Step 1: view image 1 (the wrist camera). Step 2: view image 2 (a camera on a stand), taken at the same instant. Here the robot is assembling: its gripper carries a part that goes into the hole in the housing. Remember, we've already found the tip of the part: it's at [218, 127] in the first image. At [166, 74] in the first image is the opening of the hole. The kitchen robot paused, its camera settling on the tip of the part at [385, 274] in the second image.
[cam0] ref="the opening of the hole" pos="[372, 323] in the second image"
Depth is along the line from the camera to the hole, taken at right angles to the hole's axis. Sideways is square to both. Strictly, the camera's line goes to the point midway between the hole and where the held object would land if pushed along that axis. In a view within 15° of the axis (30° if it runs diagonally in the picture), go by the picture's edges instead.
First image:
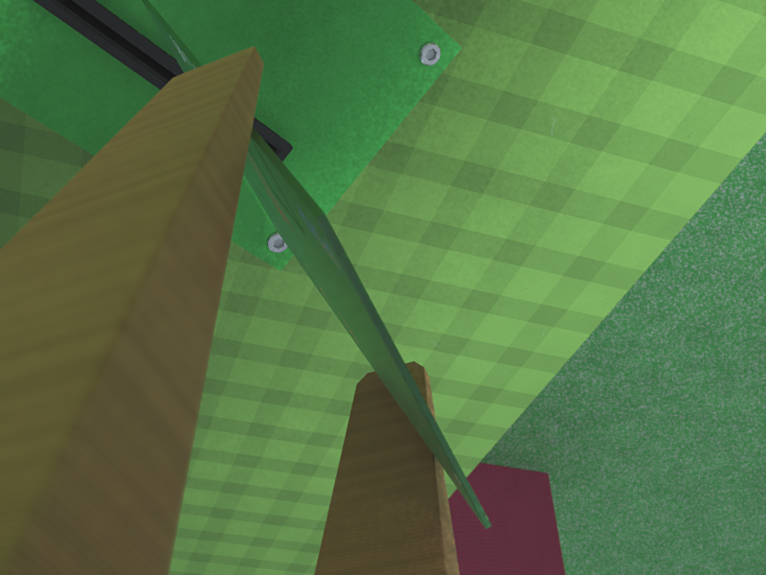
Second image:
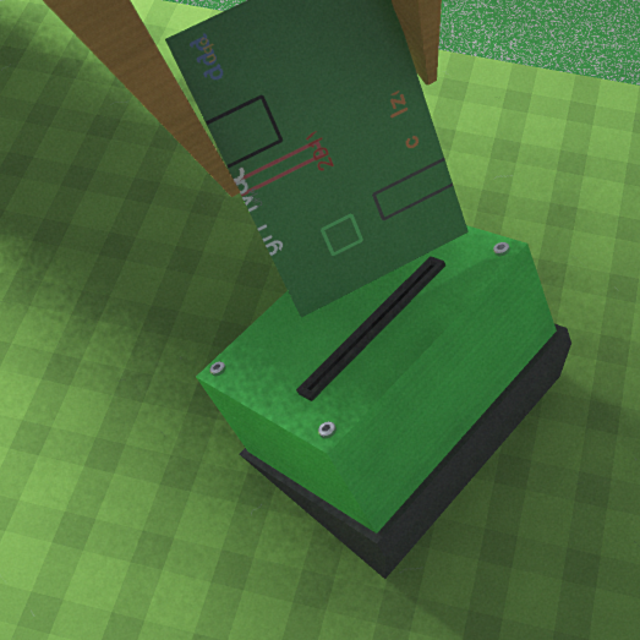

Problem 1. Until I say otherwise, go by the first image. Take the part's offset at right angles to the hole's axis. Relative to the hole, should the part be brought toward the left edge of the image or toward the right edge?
It should be brought toward the left edge.

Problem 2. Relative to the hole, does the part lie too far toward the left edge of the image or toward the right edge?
It lies too far toward the right edge.
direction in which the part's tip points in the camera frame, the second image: [0.31, 0.73, 0.61]
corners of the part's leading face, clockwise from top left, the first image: [144, 5], [148, 2], [280, 227], [276, 230]

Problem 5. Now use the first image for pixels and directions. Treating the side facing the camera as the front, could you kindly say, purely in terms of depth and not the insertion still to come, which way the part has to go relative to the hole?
Toward the front

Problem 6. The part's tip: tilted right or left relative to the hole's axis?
left

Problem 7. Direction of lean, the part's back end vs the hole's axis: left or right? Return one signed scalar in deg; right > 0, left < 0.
2
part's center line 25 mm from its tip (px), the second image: [356, 203]
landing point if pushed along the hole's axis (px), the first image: [207, 109]
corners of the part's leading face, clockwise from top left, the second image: [304, 314], [463, 233], [464, 234], [305, 316]

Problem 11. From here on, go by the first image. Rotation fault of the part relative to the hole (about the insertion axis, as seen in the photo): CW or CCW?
CW

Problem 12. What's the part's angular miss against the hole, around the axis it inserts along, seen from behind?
23 degrees clockwise
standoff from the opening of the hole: 11 mm
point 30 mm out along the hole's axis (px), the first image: [196, 126]
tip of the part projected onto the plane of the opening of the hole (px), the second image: [397, 301]
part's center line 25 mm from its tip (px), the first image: [258, 180]

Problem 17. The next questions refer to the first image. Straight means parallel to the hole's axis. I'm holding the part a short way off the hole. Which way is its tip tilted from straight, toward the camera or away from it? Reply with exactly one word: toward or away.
toward

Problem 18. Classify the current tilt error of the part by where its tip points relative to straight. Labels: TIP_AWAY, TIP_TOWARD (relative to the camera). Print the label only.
TIP_TOWARD

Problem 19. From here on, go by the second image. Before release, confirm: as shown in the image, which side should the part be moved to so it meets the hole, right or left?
Left

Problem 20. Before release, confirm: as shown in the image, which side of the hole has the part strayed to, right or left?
Right

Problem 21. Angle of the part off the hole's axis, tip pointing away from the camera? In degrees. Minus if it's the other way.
-2

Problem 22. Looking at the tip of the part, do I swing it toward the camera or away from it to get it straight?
Away
